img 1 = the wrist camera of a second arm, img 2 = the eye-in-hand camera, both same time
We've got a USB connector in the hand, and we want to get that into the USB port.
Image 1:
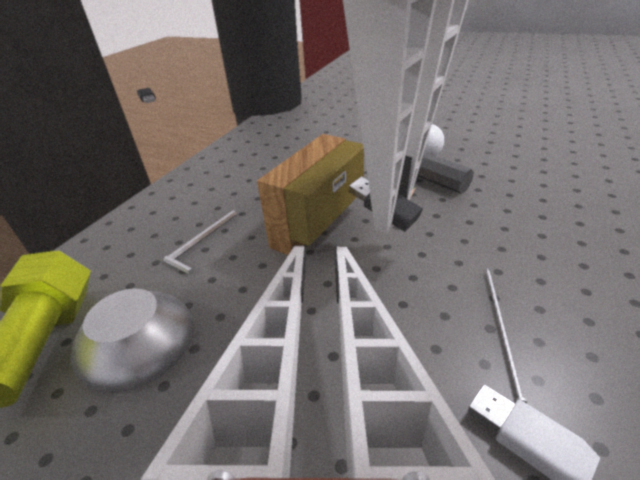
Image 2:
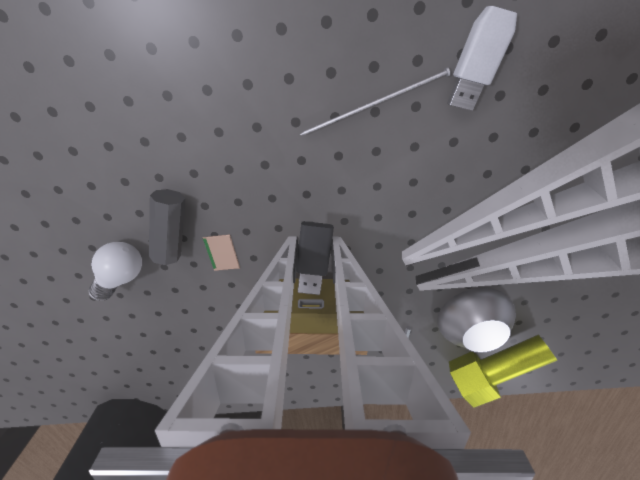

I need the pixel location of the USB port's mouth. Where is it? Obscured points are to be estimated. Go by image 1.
(339, 181)
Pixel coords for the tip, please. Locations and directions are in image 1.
(354, 183)
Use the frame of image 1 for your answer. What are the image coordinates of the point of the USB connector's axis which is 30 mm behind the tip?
(400, 211)
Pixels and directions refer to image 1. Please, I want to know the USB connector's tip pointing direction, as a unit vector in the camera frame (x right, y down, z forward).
[-0.77, -0.54, 0.34]
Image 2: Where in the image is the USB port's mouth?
(310, 303)
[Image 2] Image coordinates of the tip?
(308, 291)
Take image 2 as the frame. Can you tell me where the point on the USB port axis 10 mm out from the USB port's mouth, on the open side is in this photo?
(310, 290)
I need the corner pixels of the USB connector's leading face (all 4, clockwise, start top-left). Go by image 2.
(298, 288), (319, 291), (319, 294), (297, 292)
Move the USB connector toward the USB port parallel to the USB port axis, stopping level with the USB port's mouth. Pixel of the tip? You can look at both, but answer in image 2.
(308, 303)
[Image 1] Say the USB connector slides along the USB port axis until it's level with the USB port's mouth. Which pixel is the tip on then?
(340, 180)
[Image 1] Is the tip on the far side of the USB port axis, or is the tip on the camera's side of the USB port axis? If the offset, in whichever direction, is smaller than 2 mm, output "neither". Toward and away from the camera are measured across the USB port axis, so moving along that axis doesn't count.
neither
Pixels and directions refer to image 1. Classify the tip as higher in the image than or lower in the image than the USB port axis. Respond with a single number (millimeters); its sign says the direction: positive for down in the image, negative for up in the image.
-0.8
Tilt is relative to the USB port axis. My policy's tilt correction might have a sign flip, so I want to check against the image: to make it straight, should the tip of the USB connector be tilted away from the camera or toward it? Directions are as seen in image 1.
The tip should be tilted away from the camera.
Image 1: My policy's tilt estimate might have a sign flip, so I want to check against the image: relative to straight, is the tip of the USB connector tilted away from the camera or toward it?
The tip is tilted toward the camera.
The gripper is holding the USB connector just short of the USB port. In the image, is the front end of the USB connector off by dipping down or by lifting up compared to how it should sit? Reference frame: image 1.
up
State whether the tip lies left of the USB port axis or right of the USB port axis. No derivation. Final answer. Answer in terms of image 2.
Left
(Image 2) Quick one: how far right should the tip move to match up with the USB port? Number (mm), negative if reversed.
+1.1
